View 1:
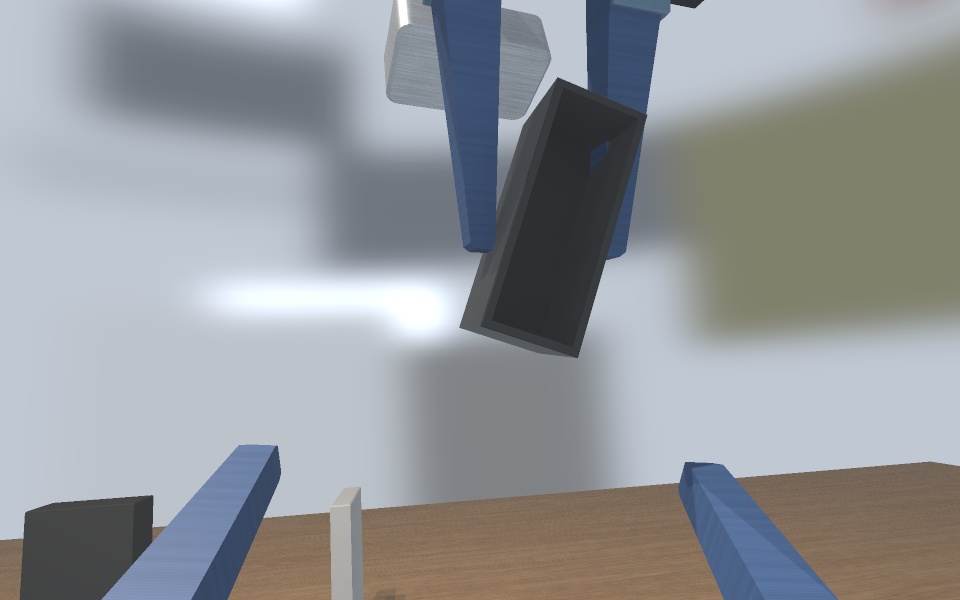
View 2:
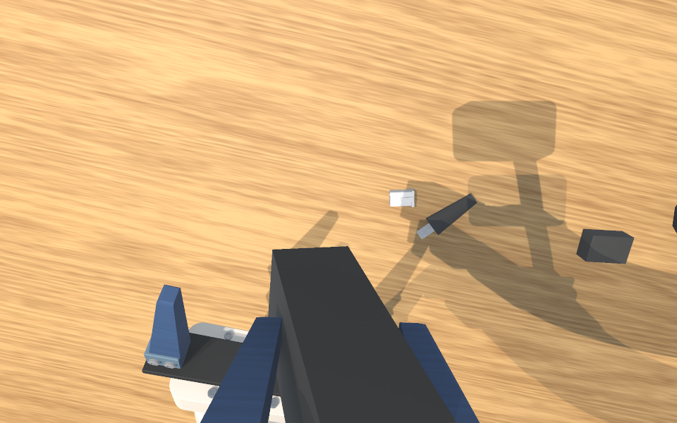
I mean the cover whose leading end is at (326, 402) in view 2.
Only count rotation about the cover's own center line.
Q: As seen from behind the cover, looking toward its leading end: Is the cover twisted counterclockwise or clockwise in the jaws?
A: Counterclockwise
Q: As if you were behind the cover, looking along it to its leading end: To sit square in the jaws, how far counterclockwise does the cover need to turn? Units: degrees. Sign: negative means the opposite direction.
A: -17
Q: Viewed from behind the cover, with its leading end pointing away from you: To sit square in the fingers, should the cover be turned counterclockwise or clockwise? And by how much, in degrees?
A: Clockwise, 17 deg
